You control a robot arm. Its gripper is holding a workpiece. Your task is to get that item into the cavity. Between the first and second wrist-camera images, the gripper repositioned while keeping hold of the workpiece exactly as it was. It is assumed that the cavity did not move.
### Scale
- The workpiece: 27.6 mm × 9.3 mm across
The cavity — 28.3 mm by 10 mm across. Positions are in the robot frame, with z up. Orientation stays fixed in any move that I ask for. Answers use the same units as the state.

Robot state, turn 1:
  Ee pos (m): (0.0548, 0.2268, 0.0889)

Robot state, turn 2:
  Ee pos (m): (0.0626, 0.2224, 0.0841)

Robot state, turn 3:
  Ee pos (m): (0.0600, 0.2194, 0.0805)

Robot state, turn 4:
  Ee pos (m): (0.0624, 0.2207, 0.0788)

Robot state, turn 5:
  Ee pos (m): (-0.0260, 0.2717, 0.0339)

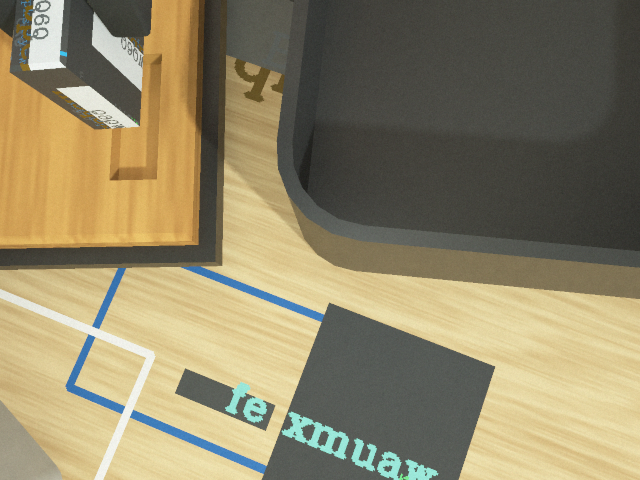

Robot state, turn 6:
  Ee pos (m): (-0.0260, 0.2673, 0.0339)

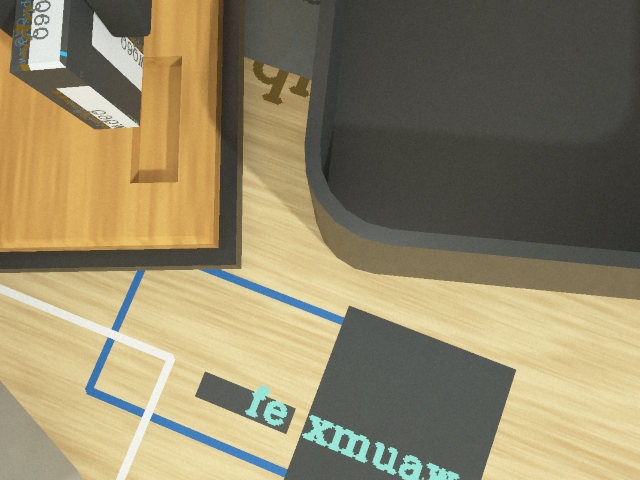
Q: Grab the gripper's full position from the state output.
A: (-0.0260, 0.2673, 0.0339)
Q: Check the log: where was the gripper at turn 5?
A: (-0.0260, 0.2717, 0.0339)
